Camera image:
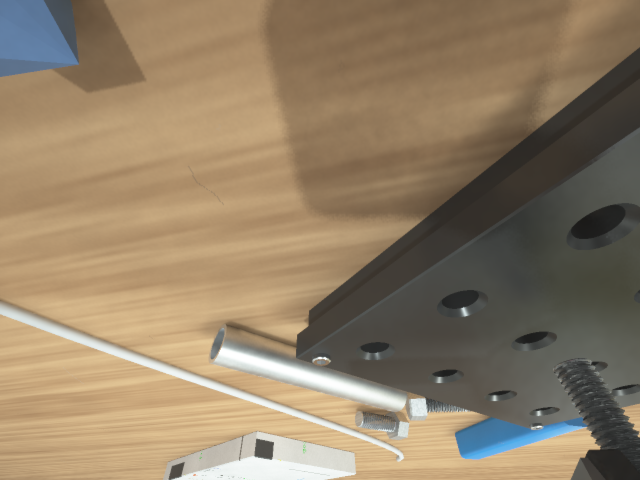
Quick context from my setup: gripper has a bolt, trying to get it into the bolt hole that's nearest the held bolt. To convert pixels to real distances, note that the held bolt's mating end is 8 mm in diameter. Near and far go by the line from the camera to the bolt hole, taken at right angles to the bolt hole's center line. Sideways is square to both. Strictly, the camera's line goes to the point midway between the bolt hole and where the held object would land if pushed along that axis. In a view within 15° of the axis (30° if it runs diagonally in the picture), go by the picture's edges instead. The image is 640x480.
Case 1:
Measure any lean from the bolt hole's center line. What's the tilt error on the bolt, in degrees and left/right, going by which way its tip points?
2° left
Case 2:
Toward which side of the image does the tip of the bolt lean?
Left
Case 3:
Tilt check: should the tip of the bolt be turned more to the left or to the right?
right
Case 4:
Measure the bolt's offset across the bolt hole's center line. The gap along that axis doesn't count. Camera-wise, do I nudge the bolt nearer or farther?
farther
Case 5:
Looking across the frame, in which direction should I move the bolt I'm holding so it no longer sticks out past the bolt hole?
To the left.
